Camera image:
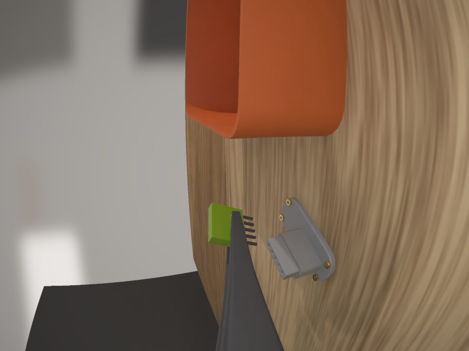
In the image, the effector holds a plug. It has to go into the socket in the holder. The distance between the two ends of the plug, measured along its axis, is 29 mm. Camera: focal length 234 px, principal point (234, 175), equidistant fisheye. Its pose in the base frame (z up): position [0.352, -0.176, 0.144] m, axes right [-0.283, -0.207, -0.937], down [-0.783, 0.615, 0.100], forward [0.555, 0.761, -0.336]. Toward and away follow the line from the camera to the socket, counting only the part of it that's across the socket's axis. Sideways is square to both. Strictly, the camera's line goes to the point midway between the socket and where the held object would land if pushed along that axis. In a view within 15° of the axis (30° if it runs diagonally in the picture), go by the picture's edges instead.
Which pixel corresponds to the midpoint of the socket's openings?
(275, 259)
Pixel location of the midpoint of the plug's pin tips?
(254, 231)
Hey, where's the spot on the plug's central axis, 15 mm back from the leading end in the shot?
(232, 226)
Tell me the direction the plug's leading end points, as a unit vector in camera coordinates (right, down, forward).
[0.92, 0.27, 0.30]
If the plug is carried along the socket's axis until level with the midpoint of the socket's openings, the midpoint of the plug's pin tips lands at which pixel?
(265, 228)
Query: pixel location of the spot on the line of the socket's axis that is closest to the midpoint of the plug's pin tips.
(264, 262)
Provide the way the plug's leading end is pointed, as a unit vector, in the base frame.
[-0.30, 0.20, -0.93]
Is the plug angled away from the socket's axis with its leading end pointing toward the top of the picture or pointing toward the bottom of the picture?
down
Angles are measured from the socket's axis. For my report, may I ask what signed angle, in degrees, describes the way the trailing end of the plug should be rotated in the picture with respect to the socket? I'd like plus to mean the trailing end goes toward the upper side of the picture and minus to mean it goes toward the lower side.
-20.2°
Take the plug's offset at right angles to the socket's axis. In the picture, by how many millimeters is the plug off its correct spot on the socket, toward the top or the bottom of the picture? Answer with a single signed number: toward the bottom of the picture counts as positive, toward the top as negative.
-20.3 mm
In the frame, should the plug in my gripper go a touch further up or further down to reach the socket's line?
down
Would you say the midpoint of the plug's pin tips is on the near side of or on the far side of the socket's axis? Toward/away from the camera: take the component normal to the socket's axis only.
far side
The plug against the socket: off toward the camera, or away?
away
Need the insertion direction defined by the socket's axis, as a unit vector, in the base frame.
[0.00, 0.00, -1.00]
